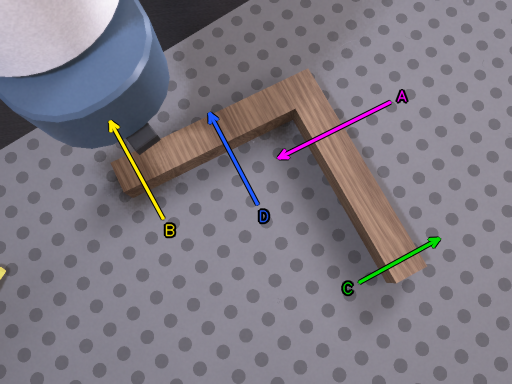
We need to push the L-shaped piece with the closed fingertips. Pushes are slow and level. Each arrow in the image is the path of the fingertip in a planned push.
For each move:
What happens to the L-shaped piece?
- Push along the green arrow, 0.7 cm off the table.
It slides, and turns counterclockwise by about 20° (seen from above).
